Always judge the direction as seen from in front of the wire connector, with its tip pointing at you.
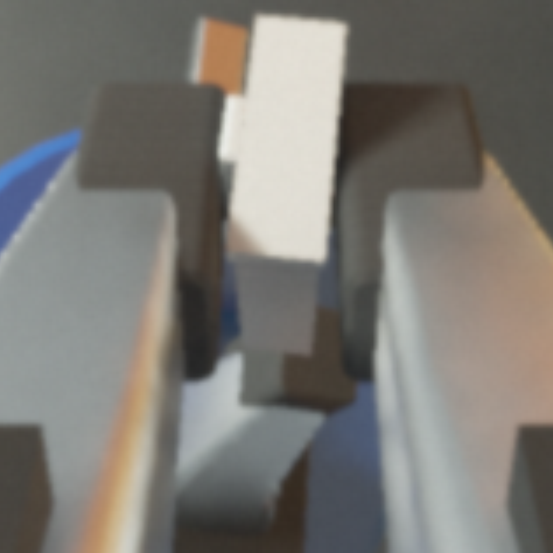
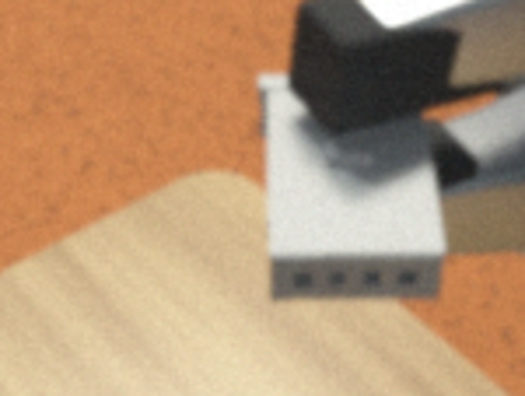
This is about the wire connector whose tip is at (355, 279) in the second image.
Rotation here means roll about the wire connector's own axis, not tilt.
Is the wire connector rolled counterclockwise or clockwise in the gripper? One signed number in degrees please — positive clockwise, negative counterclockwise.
-6.1
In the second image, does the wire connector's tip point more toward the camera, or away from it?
Toward
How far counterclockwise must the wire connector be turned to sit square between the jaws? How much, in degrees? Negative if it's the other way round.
-6.1
